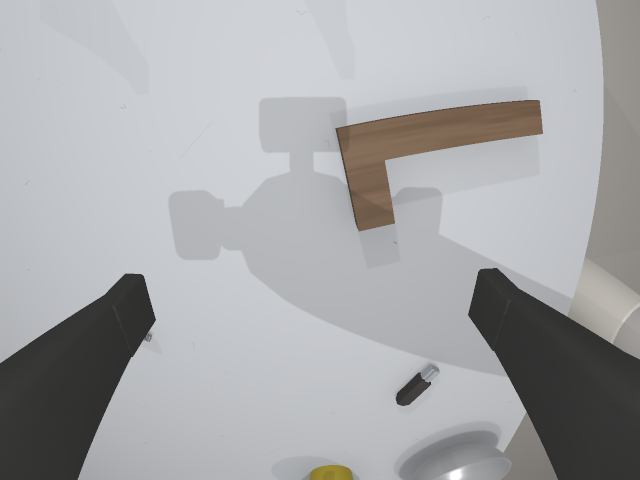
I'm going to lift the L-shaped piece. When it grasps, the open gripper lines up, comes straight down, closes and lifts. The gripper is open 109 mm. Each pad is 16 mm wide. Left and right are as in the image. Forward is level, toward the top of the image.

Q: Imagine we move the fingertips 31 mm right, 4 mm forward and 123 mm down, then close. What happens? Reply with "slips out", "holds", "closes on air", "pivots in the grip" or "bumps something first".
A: holds

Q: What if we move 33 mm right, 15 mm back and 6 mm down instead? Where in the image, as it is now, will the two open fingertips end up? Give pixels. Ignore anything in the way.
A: (250, 326) and (524, 310)

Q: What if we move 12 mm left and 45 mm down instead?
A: (167, 246) and (405, 243)

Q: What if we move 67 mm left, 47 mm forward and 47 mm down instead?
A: (66, 158) and (279, 135)

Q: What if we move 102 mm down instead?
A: (221, 210) and (398, 207)

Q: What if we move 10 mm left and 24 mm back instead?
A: (144, 350) and (433, 350)

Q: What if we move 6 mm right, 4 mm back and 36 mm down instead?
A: (197, 262) and (447, 258)
